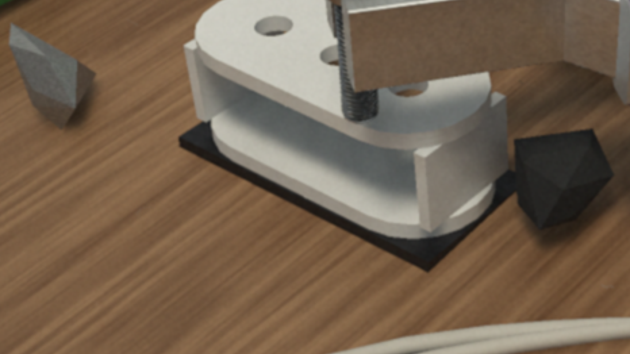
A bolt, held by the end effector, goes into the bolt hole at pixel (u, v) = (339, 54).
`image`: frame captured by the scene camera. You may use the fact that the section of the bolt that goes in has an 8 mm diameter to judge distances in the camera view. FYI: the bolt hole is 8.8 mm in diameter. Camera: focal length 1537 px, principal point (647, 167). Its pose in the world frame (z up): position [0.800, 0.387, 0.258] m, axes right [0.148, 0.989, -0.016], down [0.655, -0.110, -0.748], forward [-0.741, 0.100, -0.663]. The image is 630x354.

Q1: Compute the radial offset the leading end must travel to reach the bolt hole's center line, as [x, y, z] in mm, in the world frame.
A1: [-23.2, -4.7, -1.1]
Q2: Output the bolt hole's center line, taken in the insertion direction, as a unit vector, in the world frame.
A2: [0.06, -0.05, -1.00]
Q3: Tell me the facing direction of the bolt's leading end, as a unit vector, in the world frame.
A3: [-0.13, -0.10, -0.99]
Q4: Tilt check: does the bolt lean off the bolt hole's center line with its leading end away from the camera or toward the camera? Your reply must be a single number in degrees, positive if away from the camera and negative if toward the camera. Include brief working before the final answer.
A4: Leading end at (360, 111)
10 mm back along its center line: (358, 77)
If it were straight, that would be at (356, 72)
The difference has a component of 5.1 px toward the camera
At about 2.71 px/mm, that's 5.1 / 2.71 = 1.9 mm
Its rear end leans asin(1.9 / 10) = 11° that way, so its leading end points away from the camera
=> 11
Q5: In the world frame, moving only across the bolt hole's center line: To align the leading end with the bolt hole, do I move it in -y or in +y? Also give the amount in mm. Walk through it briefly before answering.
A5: Move right ≈ -3.1 mm, along [-0.06, 1.00, -0.06]
Move away from the camera ≈ 23.5 mm, along [-1.00, -0.07, -0.05]
y: -3.1 × 1.0 + 23.5 × -0.07 = -4.7 mm
=> -y, 4.7 mm
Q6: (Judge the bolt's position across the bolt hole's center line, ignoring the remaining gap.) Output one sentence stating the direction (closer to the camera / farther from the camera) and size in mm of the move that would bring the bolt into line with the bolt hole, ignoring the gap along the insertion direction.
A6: Move it 23.5 mm farther from the camera.
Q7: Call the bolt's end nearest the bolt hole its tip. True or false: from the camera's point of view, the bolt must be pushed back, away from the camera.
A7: True
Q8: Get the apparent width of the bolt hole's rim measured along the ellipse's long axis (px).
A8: 40 px
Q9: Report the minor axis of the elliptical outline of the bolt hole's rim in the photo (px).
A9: 22 px
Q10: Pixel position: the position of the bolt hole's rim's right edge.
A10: (359, 53)
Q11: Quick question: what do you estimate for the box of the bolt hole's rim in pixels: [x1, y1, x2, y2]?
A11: [319, 44, 359, 65]
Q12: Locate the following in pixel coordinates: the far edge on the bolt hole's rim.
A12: (338, 44)
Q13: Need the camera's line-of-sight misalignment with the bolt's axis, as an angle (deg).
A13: 44°
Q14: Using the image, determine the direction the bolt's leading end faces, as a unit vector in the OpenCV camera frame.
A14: [-0.10, 0.66, 0.74]
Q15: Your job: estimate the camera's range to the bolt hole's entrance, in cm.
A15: 35.1 cm
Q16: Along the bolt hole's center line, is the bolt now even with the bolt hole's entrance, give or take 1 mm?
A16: yes
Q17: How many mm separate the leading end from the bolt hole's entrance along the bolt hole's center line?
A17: 0.8 mm
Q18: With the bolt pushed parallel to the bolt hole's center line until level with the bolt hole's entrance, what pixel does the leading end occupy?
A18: (360, 114)
